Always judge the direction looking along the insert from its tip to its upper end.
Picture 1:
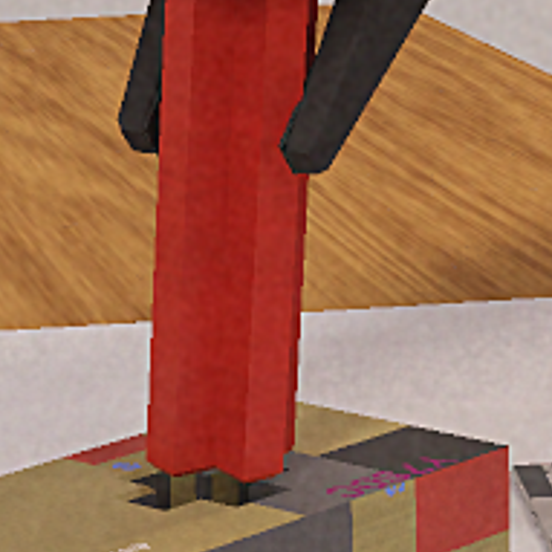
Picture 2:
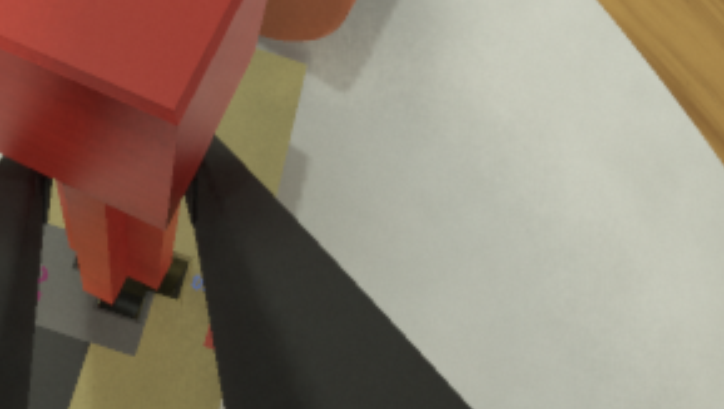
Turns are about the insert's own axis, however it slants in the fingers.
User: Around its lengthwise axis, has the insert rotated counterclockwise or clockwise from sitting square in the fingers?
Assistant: counterclockwise

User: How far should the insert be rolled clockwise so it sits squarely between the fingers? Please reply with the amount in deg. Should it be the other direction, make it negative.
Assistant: 27.3
